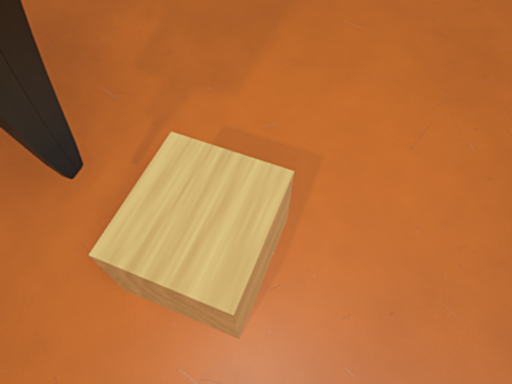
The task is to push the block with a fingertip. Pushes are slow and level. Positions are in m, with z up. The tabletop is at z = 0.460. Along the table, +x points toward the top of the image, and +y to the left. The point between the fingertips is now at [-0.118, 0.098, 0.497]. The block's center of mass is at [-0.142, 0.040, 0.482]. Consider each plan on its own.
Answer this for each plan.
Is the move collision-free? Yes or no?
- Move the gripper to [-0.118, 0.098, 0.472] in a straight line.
Yes
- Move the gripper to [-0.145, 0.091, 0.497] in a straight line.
Yes
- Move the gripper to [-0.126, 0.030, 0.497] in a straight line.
No
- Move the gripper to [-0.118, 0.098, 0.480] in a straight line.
Yes
